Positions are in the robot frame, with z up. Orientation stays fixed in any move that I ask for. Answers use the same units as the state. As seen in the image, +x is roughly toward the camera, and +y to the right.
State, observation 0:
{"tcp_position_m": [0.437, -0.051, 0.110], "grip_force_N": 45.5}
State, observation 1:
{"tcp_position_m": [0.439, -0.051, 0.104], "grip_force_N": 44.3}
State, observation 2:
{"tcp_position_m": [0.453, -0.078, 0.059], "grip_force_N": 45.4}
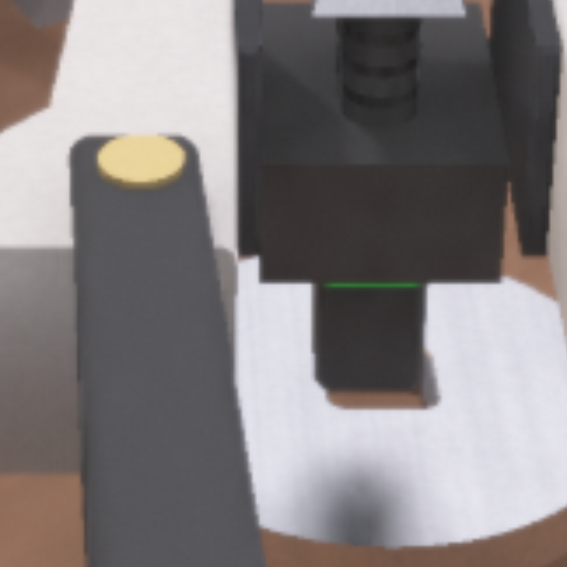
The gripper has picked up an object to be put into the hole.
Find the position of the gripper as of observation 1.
[0.439, -0.051, 0.104]

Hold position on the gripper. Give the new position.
[0.453, -0.078, 0.059]
